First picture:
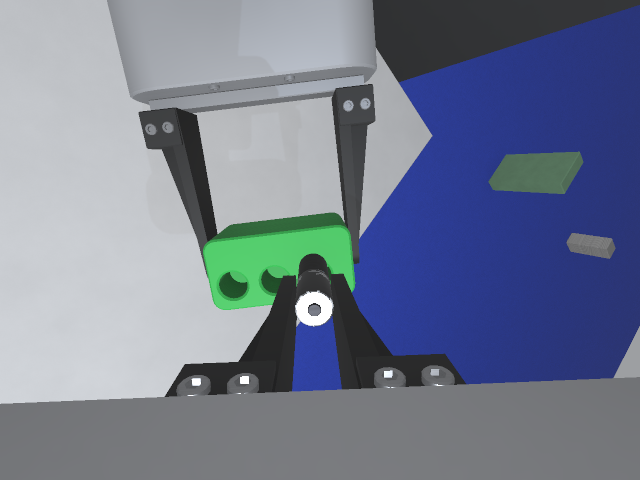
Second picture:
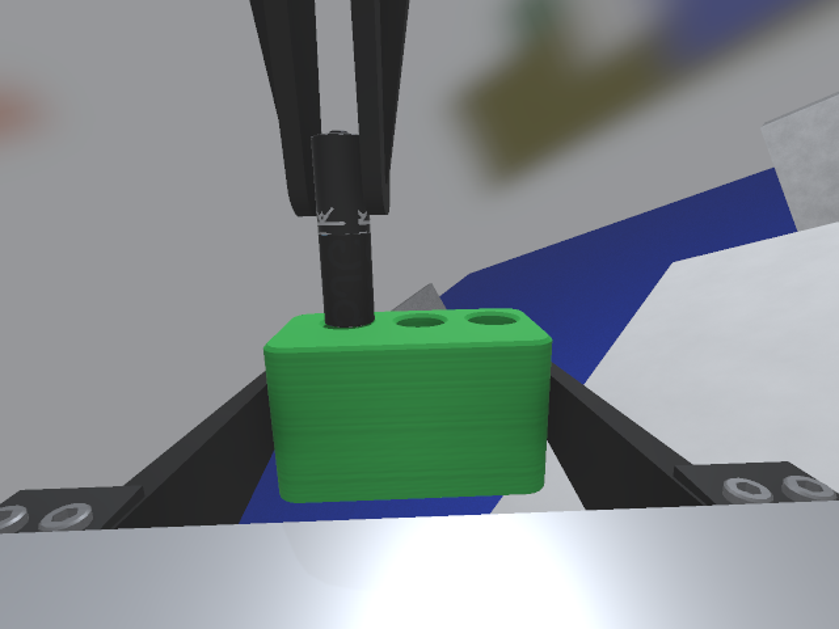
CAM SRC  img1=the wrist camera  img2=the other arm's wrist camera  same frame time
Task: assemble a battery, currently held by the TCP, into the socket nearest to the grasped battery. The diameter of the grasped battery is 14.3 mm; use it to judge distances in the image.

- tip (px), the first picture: (313, 266)
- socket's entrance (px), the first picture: (317, 275)
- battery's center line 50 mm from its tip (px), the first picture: (314, 309)
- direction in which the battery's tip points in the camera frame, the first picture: [-0.03, -0.23, 0.97]
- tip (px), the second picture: (350, 321)
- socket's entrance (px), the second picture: (347, 321)
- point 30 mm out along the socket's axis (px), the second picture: (341, 220)
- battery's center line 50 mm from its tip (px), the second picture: (338, 137)
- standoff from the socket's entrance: 1.5 mm
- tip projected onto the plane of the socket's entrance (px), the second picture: (350, 326)
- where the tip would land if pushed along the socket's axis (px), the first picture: (313, 265)
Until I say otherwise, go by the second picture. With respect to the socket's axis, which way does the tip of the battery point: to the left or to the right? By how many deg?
0°
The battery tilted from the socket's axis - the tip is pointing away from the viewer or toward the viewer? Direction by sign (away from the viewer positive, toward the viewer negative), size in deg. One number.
0
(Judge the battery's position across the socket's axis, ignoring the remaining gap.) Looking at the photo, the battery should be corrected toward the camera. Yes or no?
No
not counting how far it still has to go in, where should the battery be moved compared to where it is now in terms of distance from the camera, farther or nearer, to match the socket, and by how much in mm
farther, 5.7 mm
